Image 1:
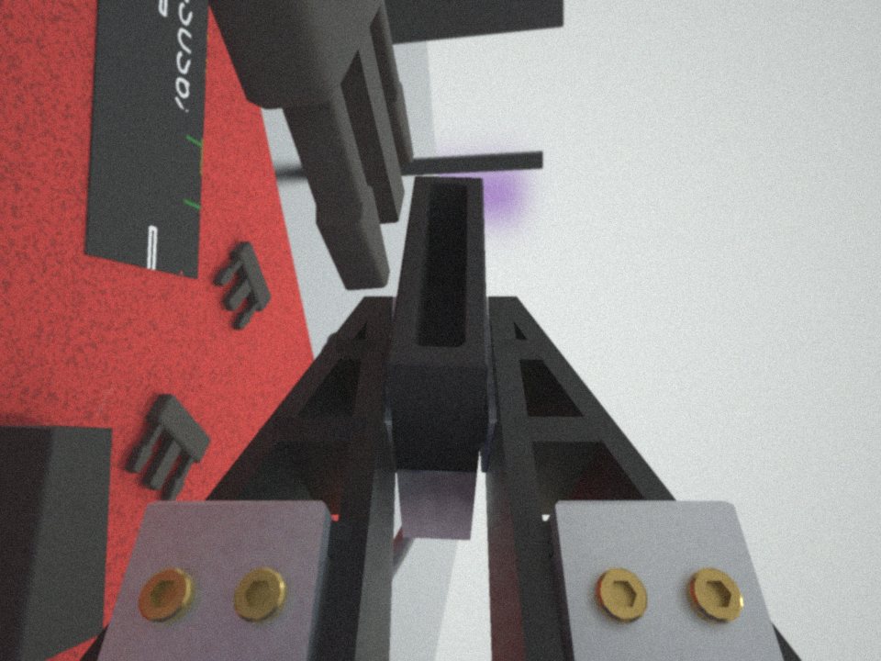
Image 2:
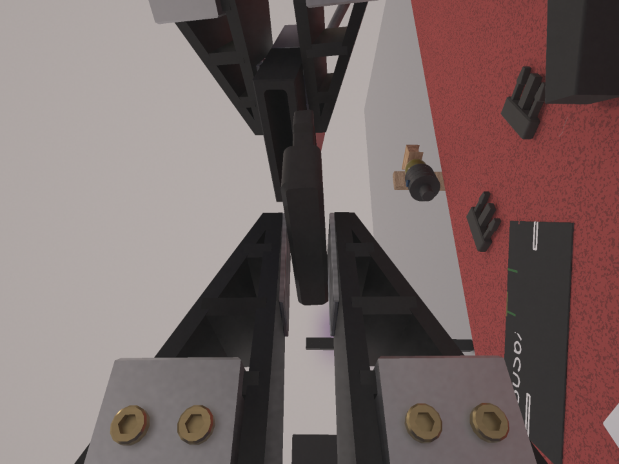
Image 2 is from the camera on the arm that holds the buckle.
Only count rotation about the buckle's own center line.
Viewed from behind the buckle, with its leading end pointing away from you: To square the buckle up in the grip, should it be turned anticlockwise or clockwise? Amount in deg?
3.8° clockwise
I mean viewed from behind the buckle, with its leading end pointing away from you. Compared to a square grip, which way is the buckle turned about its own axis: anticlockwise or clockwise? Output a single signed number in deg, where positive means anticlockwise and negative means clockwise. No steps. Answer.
3.8
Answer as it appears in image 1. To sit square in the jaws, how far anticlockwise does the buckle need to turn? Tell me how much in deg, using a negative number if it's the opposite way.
-3.8
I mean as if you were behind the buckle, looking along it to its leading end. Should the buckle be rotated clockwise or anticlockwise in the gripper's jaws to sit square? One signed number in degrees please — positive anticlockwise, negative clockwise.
-3.8
